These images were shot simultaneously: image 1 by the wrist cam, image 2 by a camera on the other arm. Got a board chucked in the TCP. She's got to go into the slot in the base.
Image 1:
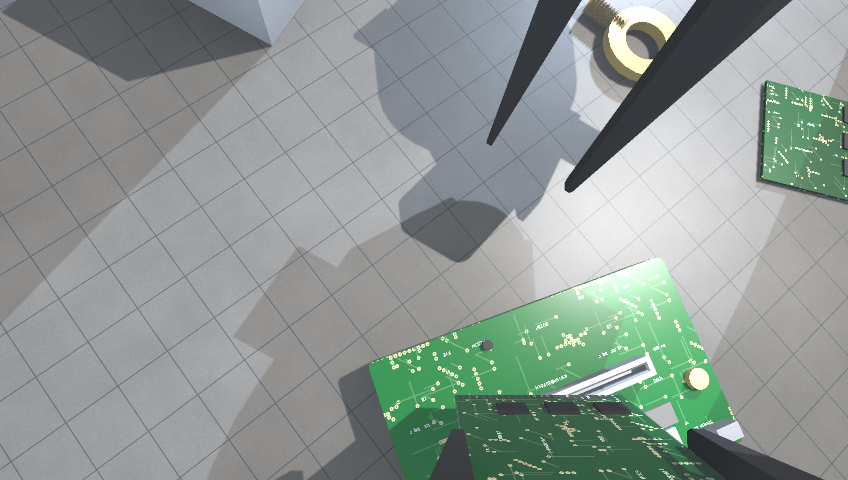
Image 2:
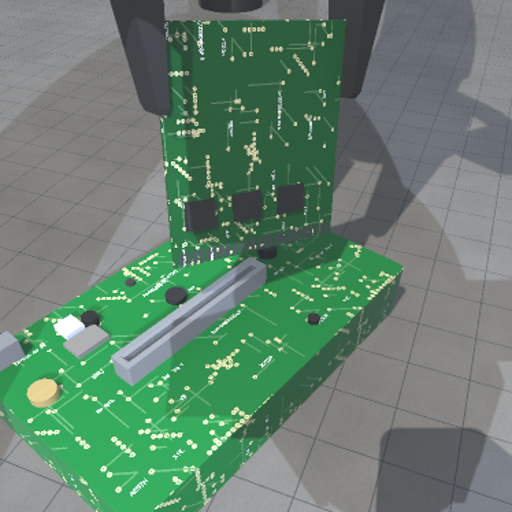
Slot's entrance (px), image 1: (582, 394)
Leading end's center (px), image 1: (537, 397)
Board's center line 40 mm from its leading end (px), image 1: (576, 453)
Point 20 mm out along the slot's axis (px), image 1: (610, 399)
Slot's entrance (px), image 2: (195, 306)
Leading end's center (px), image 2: (257, 249)
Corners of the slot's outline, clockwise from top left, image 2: (124, 355), (250, 263), (255, 266), (129, 359)
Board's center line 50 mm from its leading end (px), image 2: (257, 54)
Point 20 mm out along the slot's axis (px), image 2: (189, 252)
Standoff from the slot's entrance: 13.5 mm
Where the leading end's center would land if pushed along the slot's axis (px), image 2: (256, 284)
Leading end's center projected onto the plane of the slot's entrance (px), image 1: (524, 393)
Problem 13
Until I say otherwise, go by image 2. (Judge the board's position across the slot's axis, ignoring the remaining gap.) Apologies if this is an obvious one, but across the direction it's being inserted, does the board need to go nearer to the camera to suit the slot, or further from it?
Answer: nearer
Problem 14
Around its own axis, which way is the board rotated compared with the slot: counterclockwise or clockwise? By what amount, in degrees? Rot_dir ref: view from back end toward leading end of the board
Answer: Clockwise, 19 deg
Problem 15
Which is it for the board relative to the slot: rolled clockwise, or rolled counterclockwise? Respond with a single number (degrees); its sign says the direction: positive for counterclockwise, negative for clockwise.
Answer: -19
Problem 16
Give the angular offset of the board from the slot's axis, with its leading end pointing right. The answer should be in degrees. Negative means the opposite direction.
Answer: -1
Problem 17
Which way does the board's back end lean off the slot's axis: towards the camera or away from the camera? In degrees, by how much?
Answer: Away, 15 deg
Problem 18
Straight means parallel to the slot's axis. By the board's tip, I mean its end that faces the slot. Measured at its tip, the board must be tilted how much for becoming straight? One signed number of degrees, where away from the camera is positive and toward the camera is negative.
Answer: +15°
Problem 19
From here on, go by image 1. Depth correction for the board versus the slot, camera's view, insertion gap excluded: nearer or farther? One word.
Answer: farther
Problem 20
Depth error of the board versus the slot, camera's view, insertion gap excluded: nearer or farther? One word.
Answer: nearer
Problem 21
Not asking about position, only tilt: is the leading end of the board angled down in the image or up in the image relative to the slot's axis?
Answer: Up
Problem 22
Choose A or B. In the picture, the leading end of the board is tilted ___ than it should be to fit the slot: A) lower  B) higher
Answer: B
